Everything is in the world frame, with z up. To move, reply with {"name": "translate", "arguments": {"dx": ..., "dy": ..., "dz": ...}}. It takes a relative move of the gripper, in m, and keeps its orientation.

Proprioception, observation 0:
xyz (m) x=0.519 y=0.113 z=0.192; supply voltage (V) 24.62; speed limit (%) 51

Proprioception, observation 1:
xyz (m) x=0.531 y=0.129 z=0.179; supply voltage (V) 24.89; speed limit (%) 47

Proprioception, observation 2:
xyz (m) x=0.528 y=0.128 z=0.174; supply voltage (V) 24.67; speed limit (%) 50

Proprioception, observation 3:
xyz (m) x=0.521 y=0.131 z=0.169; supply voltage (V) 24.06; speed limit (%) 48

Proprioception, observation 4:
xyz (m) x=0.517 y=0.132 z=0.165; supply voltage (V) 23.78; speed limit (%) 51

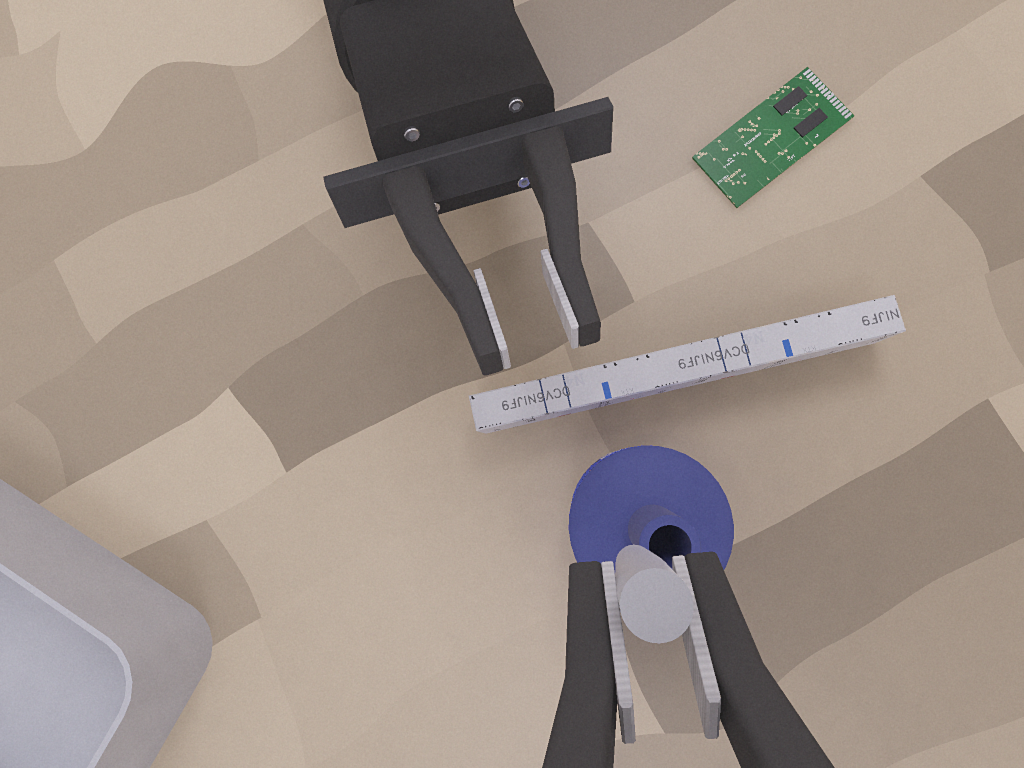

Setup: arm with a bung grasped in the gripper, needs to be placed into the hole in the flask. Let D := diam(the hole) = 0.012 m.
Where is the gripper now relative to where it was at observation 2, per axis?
x=-0.011 y=0.004 z=-0.009

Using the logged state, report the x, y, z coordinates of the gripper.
x=0.517 y=0.132 z=0.165

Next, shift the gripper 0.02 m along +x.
{"name": "translate", "arguments": {"dx": 0.020, "dy": 0.000, "dz": 0.000}}
